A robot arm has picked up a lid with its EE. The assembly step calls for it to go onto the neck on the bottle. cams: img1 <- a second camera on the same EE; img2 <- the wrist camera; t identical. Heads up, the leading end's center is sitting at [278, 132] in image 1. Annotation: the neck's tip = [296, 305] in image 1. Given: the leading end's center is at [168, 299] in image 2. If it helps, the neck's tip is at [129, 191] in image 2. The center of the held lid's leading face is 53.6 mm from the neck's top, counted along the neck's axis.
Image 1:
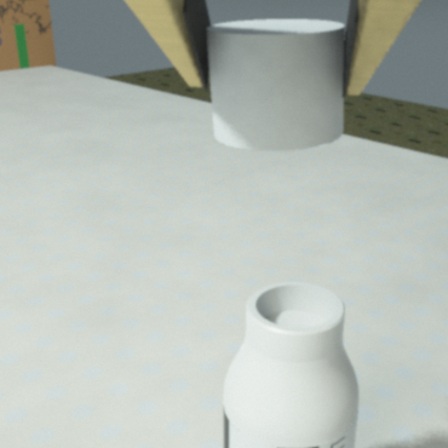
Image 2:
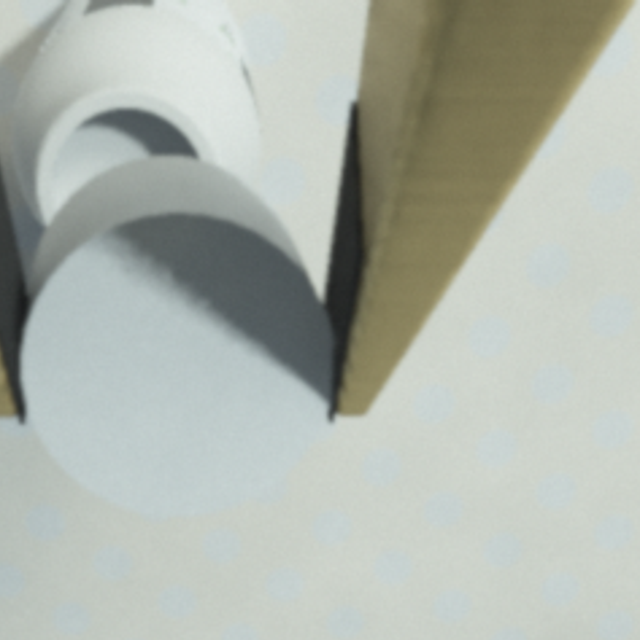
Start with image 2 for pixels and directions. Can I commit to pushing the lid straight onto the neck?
No. Tilt the lid's rear end 4 degrees left, pivoting on its leading end. Move the lid 0.0071 m left and 0.0009 m up in the image. Then push it straight on.
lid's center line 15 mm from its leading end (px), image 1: [277, 77]
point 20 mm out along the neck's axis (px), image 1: [299, 246]
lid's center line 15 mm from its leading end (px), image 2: [174, 337]
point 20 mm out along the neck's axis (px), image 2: [124, 223]
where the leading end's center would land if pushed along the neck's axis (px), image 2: [173, 196]
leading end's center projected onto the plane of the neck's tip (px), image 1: [273, 302]
